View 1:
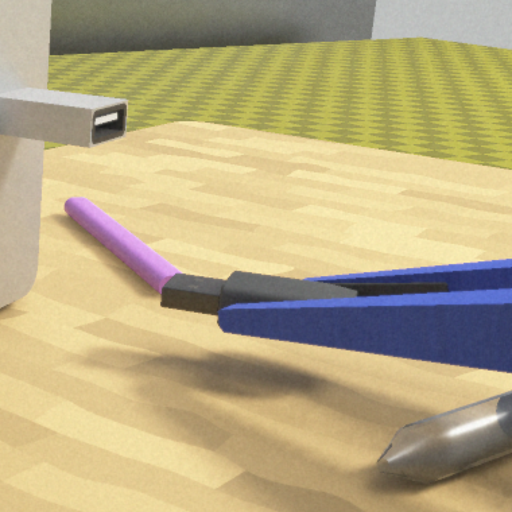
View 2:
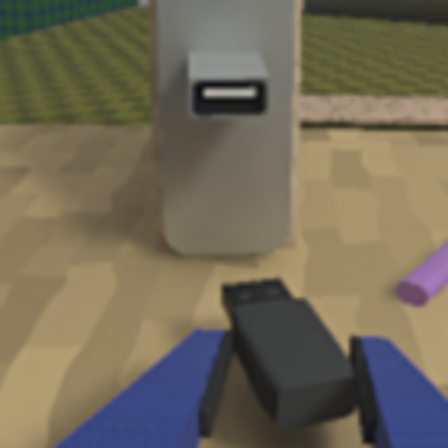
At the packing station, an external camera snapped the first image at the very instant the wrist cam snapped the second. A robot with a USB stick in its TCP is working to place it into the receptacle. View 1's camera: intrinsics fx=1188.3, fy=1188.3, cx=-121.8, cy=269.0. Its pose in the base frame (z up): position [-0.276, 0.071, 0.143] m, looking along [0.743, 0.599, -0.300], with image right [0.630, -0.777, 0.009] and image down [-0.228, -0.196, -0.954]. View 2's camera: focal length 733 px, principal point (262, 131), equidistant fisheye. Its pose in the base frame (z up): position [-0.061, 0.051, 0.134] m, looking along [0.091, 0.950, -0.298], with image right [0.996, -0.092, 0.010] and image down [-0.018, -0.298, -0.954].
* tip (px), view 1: (168, 289)
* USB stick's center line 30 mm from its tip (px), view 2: (303, 379)
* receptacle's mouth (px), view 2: (229, 98)
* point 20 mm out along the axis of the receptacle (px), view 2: (235, 128)
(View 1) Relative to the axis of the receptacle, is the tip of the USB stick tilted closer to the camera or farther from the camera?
closer
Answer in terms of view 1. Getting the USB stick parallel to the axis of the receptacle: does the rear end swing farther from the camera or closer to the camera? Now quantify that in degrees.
closer, 11°
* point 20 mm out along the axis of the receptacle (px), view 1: (199, 135)
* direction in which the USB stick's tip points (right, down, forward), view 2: [-0.29, -0.29, 0.91]
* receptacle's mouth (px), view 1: (109, 123)
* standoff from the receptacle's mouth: 15 mm
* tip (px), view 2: (250, 290)
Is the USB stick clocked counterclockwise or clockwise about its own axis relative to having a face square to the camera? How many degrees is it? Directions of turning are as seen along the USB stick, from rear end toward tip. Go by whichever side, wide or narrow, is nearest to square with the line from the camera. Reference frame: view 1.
counterclockwise, 17°
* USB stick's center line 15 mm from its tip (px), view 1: (240, 300)
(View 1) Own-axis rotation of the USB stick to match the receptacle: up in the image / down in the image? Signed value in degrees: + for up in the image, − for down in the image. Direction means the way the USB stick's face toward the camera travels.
-1
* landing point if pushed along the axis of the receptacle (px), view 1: (105, 275)
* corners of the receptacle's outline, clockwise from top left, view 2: (197, 86), (261, 85), (260, 109), (197, 110)
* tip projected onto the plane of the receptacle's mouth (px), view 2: (245, 255)
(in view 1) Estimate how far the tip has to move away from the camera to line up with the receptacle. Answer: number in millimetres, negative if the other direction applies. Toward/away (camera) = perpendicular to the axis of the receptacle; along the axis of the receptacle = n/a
-12
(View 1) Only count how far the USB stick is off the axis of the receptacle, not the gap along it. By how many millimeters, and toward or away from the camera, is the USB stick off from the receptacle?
12 mm away from the camera.
